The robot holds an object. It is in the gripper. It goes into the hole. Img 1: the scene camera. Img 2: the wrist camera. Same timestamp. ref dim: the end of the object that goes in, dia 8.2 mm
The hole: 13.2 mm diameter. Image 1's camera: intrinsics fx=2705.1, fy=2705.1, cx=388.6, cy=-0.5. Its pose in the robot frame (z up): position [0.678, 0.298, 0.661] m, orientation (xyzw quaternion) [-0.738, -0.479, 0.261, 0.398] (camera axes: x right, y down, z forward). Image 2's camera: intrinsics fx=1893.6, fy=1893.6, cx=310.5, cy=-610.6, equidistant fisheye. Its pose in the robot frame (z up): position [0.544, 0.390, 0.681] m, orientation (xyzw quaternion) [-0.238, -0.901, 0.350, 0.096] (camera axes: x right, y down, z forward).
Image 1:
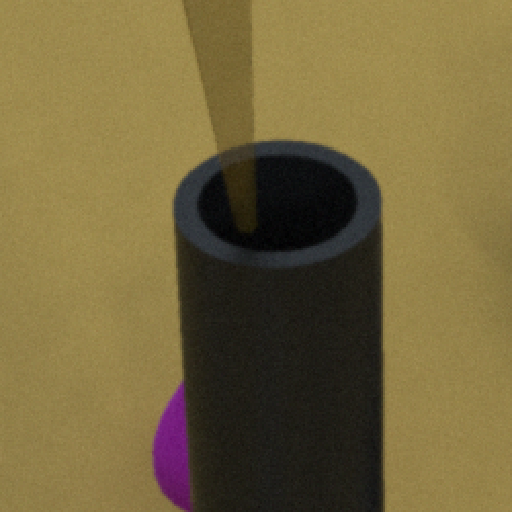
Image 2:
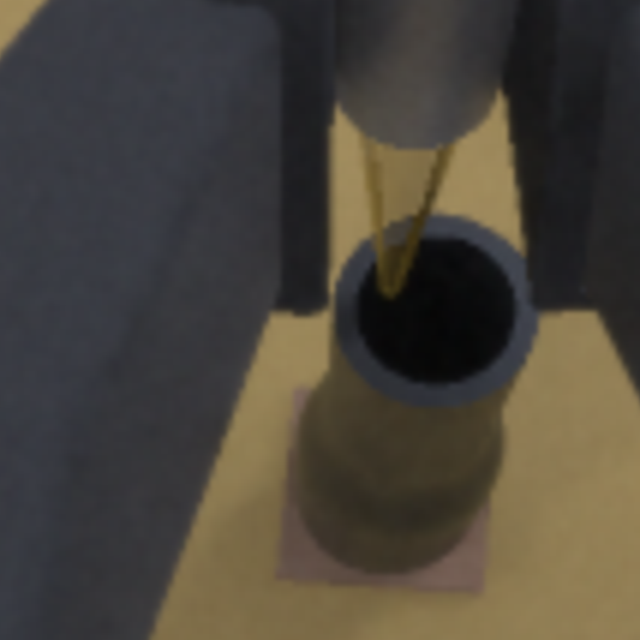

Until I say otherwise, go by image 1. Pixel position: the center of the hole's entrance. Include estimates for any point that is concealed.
(277, 202)
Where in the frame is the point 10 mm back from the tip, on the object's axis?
(233, 125)
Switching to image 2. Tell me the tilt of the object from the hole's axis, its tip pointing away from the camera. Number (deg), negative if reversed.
-4
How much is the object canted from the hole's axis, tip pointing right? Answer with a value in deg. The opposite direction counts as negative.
+1
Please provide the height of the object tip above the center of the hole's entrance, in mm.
0.2
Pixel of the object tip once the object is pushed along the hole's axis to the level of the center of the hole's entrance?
(390, 287)
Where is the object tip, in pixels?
(390, 286)
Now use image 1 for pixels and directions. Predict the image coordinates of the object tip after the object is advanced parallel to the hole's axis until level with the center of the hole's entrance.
(246, 228)
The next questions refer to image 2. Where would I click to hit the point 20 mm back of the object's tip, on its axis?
(401, 197)
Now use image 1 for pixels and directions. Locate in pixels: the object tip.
(246, 226)
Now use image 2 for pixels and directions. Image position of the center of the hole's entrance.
(436, 309)
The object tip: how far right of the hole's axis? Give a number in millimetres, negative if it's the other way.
-4.1
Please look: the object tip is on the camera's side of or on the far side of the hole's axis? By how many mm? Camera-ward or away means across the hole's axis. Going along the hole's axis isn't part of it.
1.2 mm to the far side
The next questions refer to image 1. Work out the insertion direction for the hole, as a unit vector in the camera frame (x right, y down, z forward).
[0.00, 0.84, 0.55]
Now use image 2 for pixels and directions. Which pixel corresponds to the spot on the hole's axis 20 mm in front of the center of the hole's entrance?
(454, 241)
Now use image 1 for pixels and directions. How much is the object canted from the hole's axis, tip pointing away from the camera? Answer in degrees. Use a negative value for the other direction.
0
